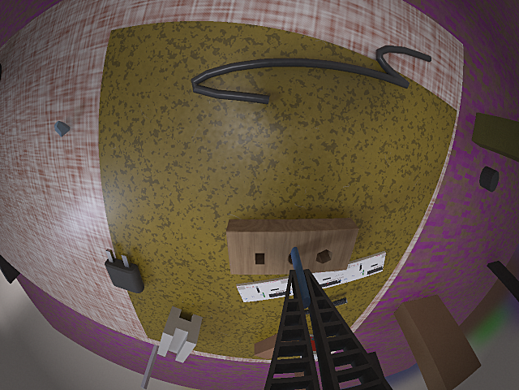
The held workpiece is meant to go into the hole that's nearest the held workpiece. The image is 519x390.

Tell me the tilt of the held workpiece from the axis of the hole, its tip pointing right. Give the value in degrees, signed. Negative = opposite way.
0
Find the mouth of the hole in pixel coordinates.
(293, 258)
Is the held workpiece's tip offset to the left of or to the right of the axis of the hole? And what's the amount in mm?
right, 2.1 mm
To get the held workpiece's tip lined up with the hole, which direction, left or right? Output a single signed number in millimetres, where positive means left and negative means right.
2.1
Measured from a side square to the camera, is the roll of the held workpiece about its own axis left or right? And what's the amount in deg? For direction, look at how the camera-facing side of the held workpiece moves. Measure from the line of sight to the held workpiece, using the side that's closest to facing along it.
right, 15 degrees
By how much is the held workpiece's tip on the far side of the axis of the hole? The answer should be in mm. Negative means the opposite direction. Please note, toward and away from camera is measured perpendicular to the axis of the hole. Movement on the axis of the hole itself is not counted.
-5.8
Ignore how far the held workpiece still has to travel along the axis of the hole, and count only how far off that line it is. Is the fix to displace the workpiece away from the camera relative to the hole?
Yes
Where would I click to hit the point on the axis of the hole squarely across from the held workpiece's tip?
(293, 258)
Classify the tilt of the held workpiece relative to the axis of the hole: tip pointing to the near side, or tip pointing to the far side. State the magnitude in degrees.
far side, 1 degree
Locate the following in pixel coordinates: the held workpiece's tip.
(294, 252)
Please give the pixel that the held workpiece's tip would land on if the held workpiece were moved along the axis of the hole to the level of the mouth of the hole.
(294, 252)
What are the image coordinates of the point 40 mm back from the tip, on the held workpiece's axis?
(303, 291)
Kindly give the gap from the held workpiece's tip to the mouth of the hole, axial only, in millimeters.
0.3 mm
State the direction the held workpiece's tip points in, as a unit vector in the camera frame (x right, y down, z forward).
[0.00, -0.38, 0.92]
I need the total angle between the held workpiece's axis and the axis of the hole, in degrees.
1 degree
